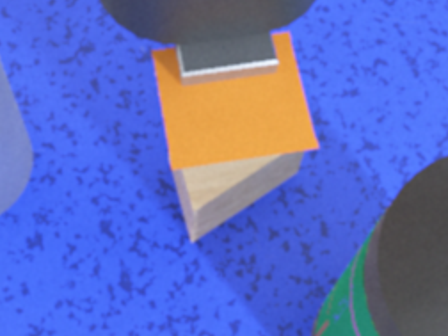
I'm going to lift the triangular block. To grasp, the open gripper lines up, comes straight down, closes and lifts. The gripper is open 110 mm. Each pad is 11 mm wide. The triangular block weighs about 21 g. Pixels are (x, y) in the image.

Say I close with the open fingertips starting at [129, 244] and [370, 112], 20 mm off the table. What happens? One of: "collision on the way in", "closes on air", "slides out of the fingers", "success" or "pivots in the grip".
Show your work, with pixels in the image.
Way in: clear.
The fingers overlap it by 18 mm from their tips.
Width at the pads: 52 mm
Once gripped, the pads press on it about 5° from head-on.
Weight: about 21 g
Center of mass: [222, 174], 10 mm horizontally from the middle of where it's gripped
The pads can hold that.
Answer: success
